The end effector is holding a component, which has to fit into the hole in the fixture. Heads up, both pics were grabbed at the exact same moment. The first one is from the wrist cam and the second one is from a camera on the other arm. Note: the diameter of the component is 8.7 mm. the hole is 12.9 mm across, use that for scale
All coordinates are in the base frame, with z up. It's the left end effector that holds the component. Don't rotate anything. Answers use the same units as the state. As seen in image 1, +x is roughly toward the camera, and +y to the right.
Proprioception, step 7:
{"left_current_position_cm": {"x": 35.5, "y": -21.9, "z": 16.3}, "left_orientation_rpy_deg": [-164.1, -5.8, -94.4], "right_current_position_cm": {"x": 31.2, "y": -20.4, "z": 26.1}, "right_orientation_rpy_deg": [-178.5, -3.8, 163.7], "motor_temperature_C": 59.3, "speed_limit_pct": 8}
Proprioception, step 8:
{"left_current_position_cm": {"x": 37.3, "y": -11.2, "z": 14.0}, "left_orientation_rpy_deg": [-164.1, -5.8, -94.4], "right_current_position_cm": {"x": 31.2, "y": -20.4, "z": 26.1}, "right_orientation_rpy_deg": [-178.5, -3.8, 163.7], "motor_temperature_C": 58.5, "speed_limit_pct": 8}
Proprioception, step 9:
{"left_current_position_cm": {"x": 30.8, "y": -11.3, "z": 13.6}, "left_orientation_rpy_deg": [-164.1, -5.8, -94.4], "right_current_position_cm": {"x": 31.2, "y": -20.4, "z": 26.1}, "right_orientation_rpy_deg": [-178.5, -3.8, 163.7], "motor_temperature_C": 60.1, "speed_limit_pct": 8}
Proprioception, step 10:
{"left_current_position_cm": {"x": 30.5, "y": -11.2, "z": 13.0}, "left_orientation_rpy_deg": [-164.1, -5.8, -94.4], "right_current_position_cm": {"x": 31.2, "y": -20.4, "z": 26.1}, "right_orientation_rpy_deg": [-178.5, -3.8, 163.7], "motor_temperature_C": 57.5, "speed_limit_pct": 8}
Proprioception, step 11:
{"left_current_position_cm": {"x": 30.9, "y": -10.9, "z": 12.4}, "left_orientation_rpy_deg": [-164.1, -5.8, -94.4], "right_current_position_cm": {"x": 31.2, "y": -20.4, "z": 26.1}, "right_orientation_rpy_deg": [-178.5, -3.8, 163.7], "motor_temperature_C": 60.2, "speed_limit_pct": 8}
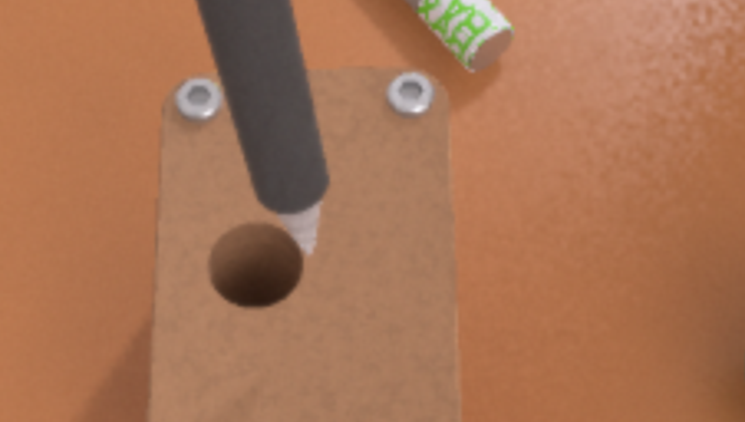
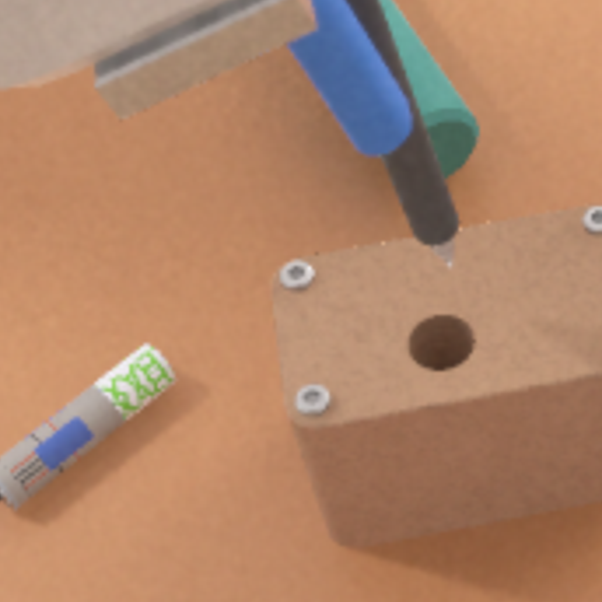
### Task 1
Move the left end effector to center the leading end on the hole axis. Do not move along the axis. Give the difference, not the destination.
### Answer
{"x": -0.5, "y": -0.7, "z": 0.0}
